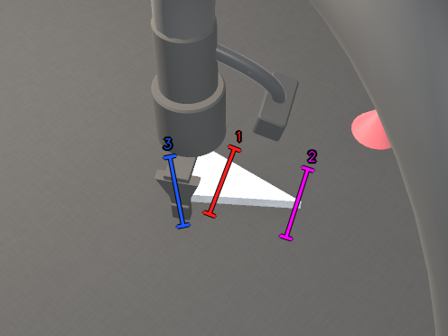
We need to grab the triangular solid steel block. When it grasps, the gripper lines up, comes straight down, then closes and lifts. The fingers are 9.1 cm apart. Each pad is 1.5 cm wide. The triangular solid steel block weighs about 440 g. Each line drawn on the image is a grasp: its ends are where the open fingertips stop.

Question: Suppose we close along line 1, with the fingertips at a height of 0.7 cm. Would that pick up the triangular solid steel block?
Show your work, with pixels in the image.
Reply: Open fingertips: [209, 214] and [234, 148]
Way in: clear.
The fingers overlap it by 0.5 cm from their tips.
Width at the pads: 5.4 cm
Once gripped, the pads press on it about 15° from head-on.
Weight: about 440 g
Center of mass: [222, 182], 0.1 cm horizontally from the middle of where it's gripped
The pads can hold that.
Answer: Yes
